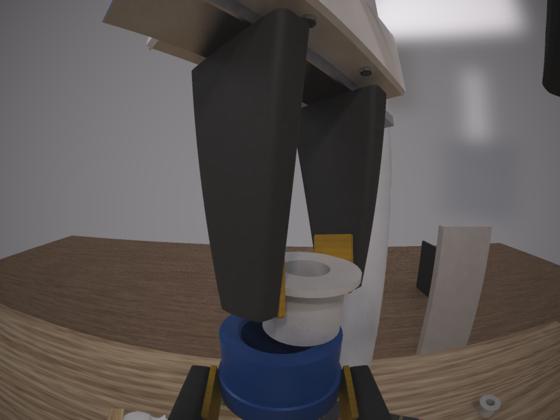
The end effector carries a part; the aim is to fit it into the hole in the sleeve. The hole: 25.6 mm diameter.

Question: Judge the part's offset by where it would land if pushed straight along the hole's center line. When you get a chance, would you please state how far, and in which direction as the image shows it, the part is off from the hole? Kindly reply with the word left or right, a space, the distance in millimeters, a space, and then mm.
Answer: right 6.4 mm
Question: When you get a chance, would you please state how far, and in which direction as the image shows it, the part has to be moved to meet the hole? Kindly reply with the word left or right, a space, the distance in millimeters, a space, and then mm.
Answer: left 6.4 mm
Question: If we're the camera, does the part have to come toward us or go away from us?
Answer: toward us
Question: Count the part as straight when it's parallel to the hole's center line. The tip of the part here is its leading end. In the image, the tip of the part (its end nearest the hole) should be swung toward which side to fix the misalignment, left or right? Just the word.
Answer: right
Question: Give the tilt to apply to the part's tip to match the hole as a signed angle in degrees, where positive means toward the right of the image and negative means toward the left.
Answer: +2°
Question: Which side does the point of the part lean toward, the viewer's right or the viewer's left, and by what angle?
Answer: The viewer's left, 2°
